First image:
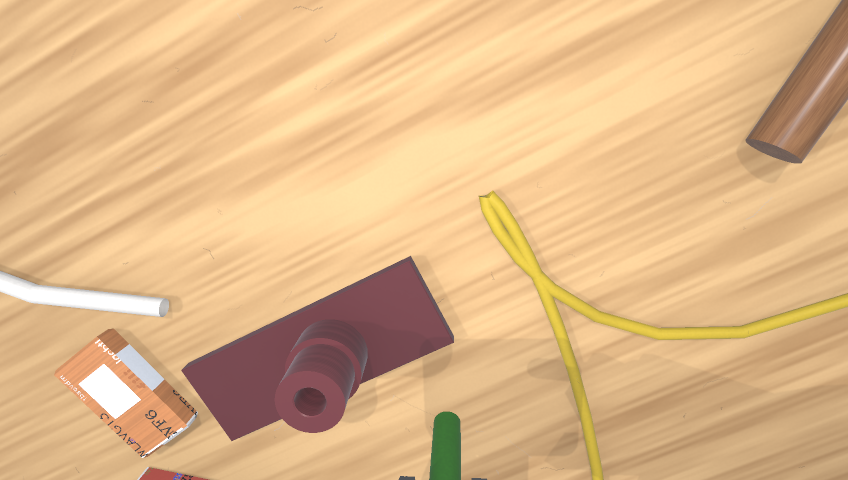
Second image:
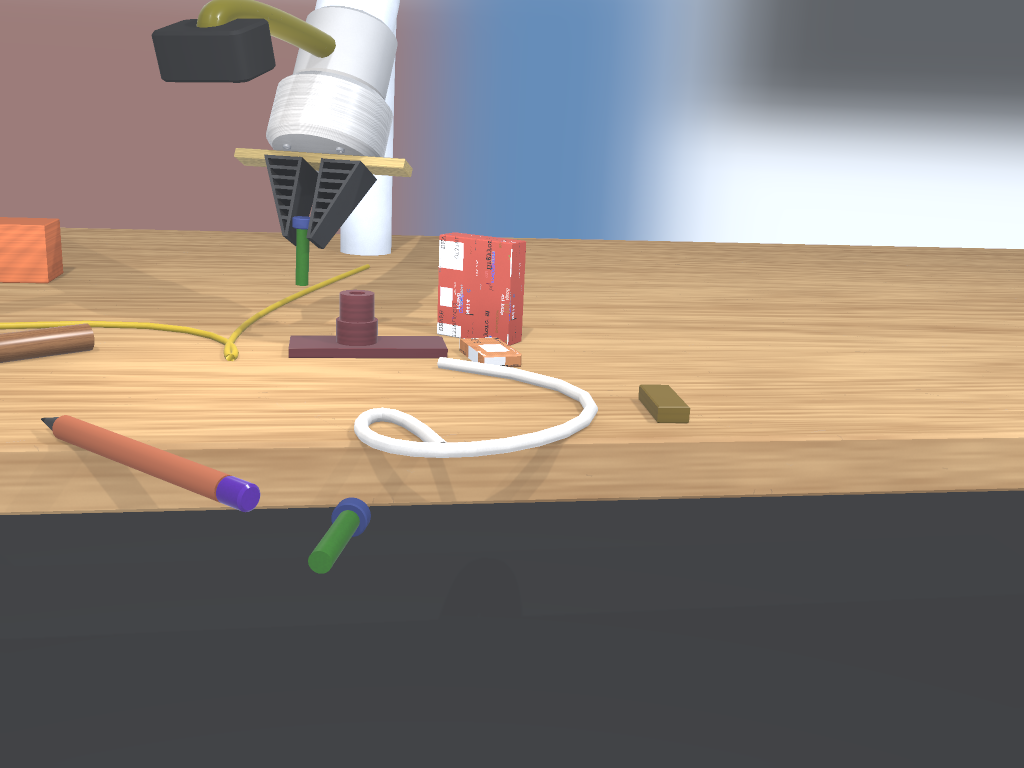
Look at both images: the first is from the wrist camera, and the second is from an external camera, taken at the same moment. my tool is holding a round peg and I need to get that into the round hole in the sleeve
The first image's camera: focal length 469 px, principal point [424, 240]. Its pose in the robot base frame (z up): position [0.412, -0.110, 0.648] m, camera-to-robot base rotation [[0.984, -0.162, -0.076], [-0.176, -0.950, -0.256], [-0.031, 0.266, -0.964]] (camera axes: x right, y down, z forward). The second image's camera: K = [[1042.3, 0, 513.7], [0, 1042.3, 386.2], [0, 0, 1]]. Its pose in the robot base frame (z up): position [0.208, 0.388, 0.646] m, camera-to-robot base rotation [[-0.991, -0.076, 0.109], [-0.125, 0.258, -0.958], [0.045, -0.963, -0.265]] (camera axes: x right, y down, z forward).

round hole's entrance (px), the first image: [309, 402]
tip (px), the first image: [447, 423]
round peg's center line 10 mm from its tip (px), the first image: [446, 447]
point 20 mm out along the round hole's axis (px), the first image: [287, 453]
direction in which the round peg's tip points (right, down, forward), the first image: [0.07, -0.26, 0.96]
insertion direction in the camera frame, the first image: [0.03, -0.27, 0.96]
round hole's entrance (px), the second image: [357, 292]
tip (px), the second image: [301, 284]
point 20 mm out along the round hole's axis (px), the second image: [357, 257]
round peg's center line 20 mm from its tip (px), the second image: [302, 250]
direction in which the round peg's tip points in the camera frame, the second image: [-0.08, 0.96, 0.28]
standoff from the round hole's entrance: 0.3 mm
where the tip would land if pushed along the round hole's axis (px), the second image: [301, 285]
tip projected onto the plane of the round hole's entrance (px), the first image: [447, 422]
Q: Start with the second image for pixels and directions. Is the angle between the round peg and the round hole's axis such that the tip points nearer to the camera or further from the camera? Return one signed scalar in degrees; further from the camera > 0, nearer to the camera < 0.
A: +1
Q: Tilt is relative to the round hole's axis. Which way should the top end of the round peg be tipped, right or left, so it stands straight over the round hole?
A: It should be tipped left.
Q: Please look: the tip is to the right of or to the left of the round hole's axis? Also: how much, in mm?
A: 31.2 mm left
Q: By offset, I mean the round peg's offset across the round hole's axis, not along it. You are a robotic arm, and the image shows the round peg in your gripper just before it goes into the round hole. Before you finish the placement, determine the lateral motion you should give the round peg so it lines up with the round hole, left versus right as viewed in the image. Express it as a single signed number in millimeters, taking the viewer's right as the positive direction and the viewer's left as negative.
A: +31.2 mm
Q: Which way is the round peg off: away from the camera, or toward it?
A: away
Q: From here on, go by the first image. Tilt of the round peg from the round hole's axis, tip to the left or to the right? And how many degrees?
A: 2° right
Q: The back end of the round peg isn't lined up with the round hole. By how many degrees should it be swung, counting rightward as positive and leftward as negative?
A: +2°
